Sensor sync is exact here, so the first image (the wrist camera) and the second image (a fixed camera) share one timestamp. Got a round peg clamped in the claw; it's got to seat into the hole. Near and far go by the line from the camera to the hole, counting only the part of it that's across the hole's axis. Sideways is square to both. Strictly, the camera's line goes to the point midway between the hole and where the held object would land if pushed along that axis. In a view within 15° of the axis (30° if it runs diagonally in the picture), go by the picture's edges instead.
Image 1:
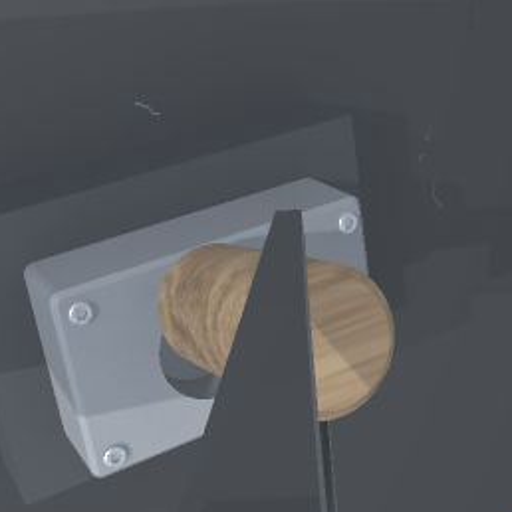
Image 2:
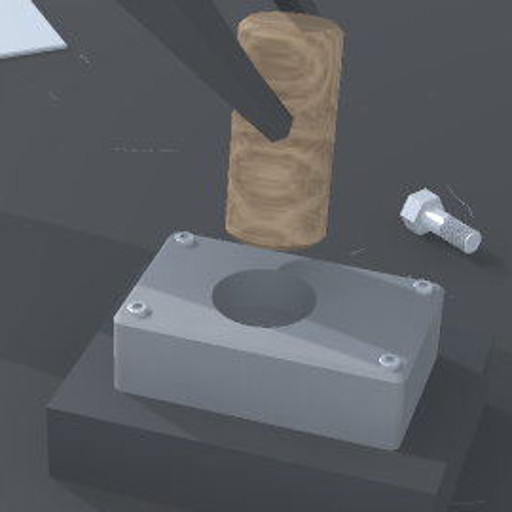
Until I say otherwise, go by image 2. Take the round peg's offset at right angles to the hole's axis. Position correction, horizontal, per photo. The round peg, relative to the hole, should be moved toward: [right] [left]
Left

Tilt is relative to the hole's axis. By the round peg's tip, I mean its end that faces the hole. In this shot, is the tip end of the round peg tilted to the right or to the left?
It's tilted to the left.

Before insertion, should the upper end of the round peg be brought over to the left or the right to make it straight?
left

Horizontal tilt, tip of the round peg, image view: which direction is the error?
Left

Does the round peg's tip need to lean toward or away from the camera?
It needs to lean away from the camera.

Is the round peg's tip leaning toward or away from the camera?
It's leaning toward the camera.

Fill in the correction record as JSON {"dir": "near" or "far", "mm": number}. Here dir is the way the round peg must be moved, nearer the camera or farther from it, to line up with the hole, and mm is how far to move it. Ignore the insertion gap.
{"dir": "near", "mm": 15}

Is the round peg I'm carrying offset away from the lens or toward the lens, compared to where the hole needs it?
It's offset away from the lens.

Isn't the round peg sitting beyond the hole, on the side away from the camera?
Yes
